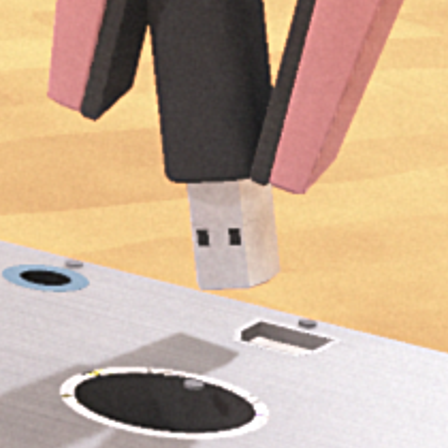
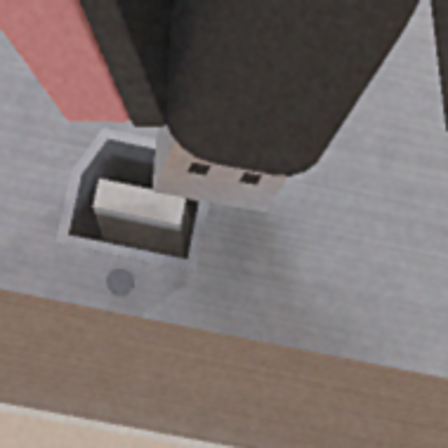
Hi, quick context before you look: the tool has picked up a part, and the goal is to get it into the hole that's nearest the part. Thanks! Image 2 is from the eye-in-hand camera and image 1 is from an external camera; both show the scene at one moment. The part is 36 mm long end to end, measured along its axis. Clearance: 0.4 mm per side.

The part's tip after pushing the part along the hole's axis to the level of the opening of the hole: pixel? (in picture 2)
(215, 187)
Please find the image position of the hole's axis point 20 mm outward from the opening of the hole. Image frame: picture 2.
(108, 65)
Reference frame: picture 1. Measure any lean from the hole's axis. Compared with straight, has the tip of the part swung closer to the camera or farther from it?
closer
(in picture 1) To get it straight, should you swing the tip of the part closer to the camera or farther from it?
farther
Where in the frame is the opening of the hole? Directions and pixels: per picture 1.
(281, 339)
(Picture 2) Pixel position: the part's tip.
(212, 155)
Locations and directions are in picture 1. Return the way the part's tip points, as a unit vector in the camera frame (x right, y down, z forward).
[0.12, 0.98, 0.16]
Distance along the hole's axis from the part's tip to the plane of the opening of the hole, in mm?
5.5 mm
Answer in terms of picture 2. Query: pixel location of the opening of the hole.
(138, 197)
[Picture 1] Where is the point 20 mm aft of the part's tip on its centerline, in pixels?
(215, 97)
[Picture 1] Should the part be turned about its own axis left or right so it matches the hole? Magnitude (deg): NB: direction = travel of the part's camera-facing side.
7° left
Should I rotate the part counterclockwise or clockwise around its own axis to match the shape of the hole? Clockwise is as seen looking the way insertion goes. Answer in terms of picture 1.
Clockwise
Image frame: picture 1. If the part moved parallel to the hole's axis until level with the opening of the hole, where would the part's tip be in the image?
(228, 331)
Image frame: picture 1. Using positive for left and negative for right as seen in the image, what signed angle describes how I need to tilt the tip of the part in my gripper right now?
13°
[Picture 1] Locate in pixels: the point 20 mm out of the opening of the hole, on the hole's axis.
(305, 159)
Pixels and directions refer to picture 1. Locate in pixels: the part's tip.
(234, 282)
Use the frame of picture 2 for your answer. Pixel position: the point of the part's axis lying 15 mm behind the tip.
(257, 63)
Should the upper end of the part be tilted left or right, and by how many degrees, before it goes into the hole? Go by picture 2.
Left, 13 degrees
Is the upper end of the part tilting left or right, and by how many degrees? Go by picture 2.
Right, 13 degrees
